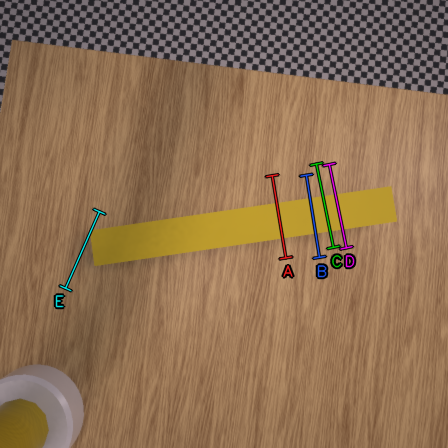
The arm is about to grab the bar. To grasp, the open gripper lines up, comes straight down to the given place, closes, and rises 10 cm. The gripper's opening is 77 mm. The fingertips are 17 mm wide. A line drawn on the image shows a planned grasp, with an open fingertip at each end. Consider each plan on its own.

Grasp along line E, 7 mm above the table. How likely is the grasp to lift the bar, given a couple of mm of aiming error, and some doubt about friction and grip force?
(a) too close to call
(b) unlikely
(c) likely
b

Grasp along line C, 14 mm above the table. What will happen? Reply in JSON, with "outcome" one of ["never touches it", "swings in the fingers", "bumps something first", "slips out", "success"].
{"outcome": "success"}
